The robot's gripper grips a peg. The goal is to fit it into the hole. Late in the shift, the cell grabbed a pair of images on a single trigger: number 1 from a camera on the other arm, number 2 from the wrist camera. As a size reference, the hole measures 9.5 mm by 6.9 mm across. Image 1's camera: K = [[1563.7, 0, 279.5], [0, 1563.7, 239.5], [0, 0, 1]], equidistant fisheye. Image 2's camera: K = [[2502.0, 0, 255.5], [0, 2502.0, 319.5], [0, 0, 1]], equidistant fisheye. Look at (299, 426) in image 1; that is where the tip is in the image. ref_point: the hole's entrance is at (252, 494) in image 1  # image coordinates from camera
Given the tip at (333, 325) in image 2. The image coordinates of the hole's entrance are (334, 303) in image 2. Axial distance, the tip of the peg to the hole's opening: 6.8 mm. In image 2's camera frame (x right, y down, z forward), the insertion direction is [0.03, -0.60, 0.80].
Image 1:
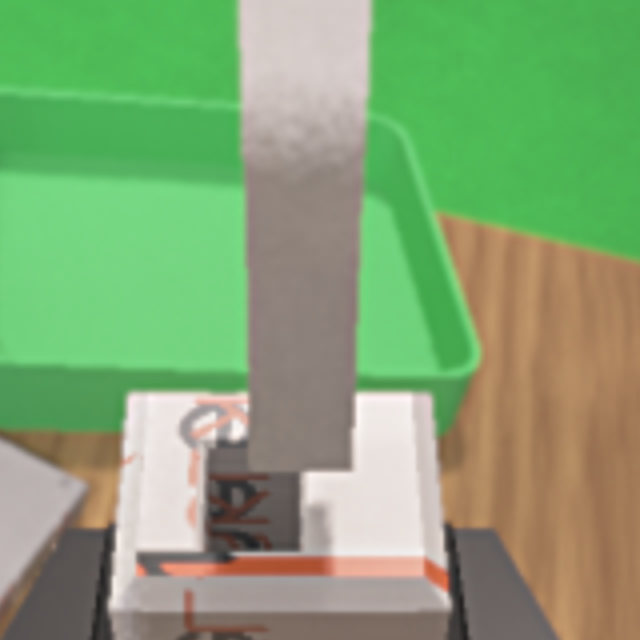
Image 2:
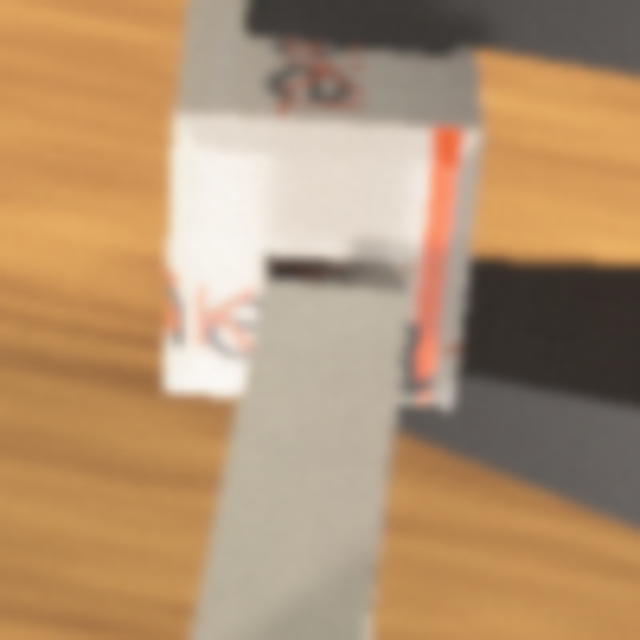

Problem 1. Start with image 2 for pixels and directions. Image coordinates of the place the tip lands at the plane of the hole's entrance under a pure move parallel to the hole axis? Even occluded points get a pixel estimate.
(333, 264)
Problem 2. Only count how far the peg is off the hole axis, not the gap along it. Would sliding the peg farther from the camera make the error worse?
No
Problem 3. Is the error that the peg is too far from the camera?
No
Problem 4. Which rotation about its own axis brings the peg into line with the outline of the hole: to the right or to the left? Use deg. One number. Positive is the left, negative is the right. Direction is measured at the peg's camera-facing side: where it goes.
-1
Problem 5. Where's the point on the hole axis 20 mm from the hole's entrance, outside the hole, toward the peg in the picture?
(333, 496)
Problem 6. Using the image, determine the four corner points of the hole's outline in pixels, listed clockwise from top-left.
(266, 257), (409, 266), (400, 348), (261, 340)
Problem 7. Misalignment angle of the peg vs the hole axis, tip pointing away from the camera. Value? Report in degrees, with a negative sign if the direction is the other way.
0
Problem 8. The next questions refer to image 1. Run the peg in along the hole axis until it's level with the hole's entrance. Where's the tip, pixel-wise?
(298, 491)
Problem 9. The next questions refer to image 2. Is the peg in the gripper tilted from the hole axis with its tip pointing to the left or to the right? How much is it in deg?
Right, 5°
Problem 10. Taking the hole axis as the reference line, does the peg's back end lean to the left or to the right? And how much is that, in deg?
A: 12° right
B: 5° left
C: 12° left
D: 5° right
B
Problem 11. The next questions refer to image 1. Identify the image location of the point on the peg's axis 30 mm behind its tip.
(302, 28)
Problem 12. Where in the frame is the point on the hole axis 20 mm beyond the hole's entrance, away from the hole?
(248, 284)
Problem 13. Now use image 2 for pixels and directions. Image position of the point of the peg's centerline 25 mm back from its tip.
(292, 585)
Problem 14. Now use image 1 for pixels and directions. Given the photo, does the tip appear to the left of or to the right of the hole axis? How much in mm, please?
Right, 3.2 mm
